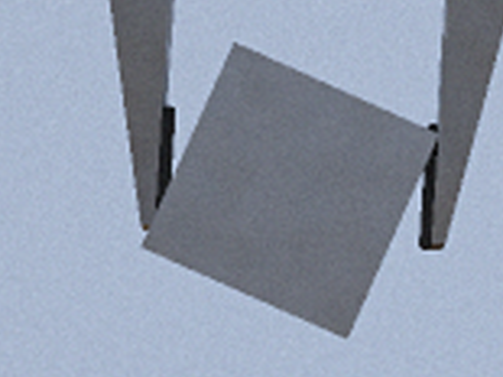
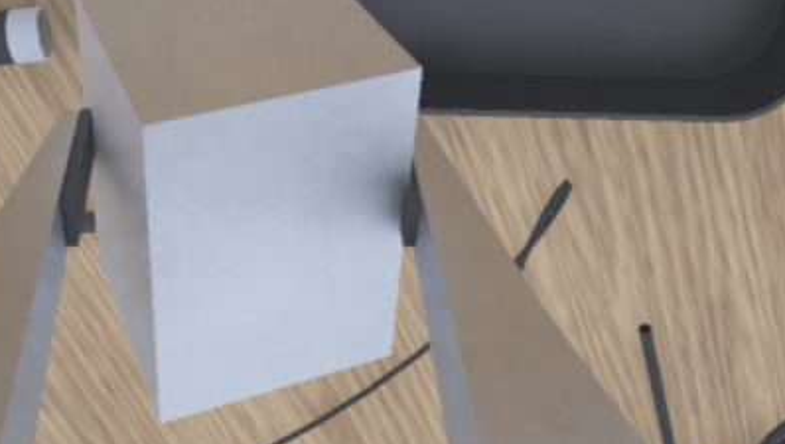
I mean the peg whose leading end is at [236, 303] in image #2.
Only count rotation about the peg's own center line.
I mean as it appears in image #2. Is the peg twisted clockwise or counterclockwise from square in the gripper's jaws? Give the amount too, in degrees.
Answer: counterclockwise, 20°
